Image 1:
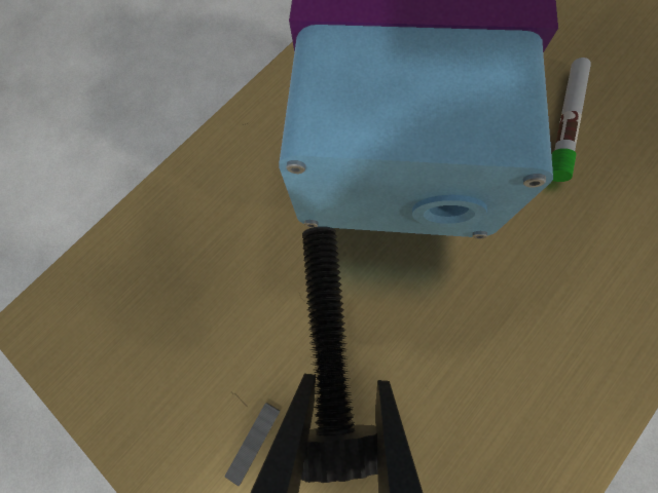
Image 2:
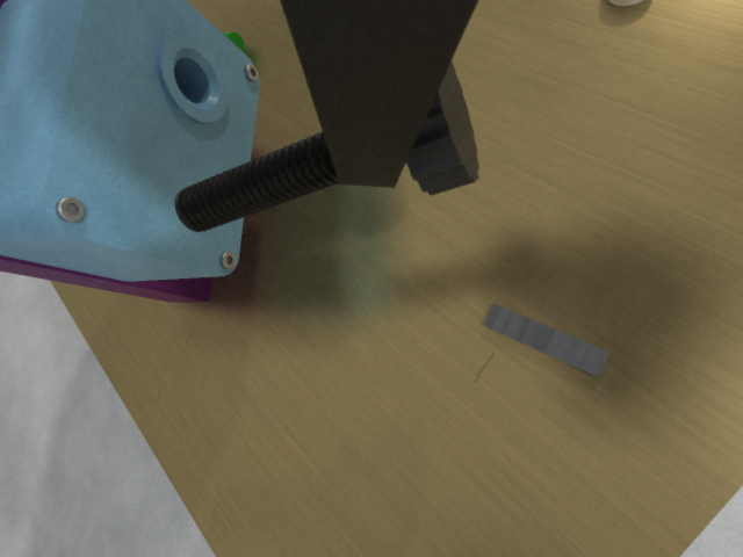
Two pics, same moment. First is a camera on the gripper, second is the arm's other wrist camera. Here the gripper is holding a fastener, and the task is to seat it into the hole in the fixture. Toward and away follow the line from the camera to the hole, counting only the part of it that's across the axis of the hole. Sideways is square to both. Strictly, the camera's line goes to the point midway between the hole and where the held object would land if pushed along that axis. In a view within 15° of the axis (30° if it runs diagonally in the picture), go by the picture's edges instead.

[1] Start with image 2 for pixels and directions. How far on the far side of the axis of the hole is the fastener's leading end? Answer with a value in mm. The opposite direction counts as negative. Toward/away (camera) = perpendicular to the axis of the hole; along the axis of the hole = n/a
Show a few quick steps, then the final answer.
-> Image 2: tip at (192, 210), hole at (197, 79)
Image 1: tip at (319, 232), hole at (448, 214)
Let g be the gap along the axis, d the offset away from image 2's camera, and s the offset downward in image 2
s ≈ 32.5 mm
In image 2 it looks -15.1 mm out along the axis: 0.74 g + 0.67 d - 0.1 s = -15.1
In image 1 it looks 4.9 mm out along the axis: 0.93 g + 0.34 d + 0.15 s = 4.9
Solving: g = 10.9 mm, d = -29.7 mm
Answer: -29.7

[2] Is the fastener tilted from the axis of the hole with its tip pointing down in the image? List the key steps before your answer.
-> Tip at (192, 210)
50 mm back along its center line: (360, 146)
If it were straight, that would be at (361, 184)
The difference has a component of 34.7 px up in the image
At about 4.86 px/mm, that's 34.7 / 4.86 = 7.1 mm
Its rear end leans asin(7.1 / 50) = 8° that way, so its tip points down in the image
Answer: Yes

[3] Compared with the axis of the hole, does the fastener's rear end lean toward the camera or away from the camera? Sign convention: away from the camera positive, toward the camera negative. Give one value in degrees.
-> +6
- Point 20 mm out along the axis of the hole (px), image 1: (448, 271)
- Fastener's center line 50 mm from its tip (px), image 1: (332, 388)
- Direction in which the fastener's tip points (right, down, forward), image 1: [-0.09, -0.95, 0.30]
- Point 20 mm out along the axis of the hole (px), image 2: (248, 61)
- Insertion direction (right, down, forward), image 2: [-0.89, 0.04, 0.46]
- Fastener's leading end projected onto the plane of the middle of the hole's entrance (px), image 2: (164, 215)
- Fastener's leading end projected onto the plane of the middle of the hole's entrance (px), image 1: (322, 202)
